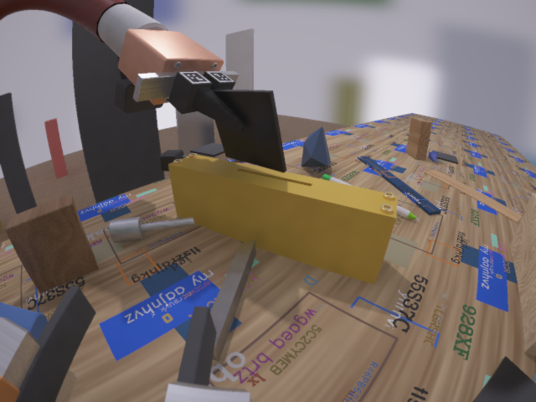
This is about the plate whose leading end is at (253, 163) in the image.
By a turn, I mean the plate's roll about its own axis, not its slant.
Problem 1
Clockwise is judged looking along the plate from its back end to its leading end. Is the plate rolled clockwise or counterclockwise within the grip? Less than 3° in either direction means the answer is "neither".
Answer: clockwise
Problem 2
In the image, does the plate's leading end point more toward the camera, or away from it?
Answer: away
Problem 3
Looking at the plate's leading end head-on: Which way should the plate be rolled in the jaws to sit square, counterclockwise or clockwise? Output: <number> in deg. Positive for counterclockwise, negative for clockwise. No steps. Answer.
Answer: -7
